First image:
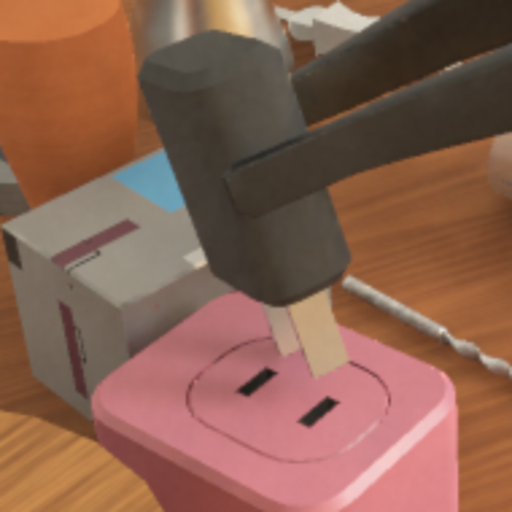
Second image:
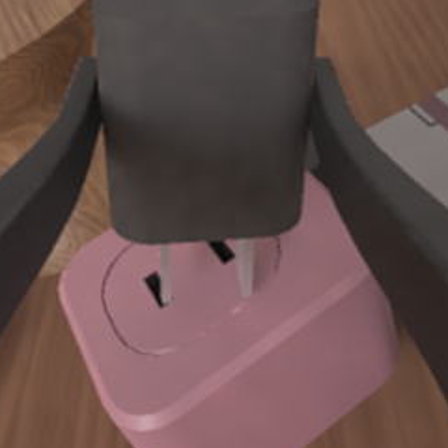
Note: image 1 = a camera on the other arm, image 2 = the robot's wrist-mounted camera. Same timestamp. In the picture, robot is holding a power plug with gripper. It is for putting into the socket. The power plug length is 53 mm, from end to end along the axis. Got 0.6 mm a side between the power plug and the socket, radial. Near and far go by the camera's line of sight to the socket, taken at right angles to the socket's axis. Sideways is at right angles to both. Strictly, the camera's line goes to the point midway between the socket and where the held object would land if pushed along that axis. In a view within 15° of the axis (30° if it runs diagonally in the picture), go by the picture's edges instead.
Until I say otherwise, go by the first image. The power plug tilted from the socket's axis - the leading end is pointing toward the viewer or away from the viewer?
toward
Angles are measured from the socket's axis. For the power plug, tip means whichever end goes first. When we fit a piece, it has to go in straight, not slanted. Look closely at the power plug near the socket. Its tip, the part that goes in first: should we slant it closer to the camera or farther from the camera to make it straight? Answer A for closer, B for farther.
B
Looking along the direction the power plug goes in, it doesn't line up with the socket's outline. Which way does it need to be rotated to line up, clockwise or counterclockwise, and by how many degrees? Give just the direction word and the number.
counterclockwise 22
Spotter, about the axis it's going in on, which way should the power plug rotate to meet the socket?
Counterclockwise
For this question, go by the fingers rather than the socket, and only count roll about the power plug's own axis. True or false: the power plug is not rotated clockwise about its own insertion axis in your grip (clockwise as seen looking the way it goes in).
True
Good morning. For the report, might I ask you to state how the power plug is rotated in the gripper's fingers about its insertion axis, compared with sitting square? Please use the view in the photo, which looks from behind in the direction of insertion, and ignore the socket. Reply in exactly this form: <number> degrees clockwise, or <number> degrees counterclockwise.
5 degrees counterclockwise
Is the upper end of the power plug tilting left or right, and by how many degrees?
Left, 14 degrees
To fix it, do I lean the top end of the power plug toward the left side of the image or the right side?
Right side
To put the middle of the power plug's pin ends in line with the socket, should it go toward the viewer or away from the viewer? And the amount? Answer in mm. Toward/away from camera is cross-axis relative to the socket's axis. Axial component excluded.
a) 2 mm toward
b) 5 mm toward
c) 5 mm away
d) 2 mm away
b
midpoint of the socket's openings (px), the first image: (287, 396)
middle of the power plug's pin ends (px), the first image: (314, 360)
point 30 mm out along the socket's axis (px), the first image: (271, 238)
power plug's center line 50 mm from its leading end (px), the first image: (208, 68)
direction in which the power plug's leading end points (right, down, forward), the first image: [0.31, 0.89, 0.35]
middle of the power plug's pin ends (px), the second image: (205, 286)
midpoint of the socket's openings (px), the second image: (189, 267)
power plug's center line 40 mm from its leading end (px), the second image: (205, 67)
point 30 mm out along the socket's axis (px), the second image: (127, 145)
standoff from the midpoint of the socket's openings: 3 mm
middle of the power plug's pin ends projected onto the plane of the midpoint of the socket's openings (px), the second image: (209, 295)
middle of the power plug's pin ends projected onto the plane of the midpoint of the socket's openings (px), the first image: (315, 372)
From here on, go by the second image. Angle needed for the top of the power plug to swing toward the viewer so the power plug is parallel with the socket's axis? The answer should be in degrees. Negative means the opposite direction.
2
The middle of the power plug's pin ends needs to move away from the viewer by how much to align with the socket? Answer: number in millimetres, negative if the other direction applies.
7
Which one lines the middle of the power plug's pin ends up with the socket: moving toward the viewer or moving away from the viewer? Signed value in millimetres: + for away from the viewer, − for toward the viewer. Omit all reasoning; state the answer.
7
